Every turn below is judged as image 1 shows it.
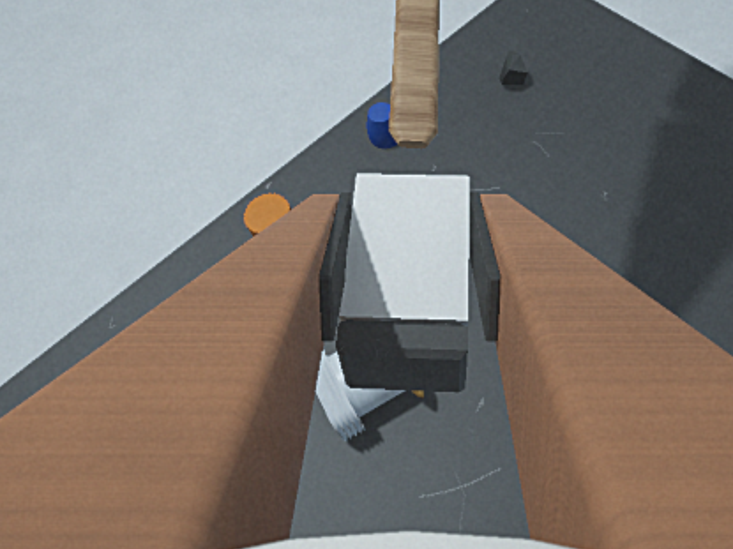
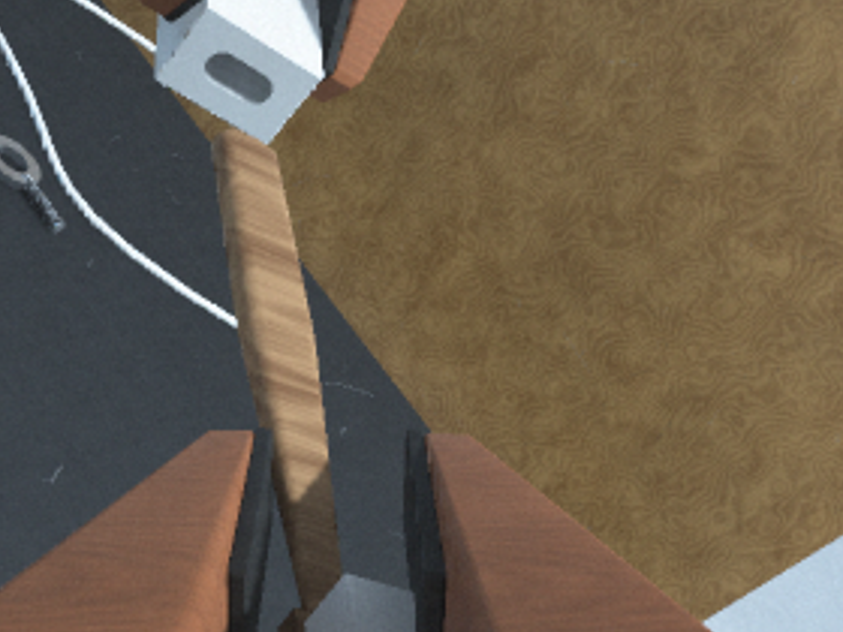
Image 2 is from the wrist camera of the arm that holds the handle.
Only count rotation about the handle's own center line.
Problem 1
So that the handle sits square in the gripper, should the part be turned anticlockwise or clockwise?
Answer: Clockwise
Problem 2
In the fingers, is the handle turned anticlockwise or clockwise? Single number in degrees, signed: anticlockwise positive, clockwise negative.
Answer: +30
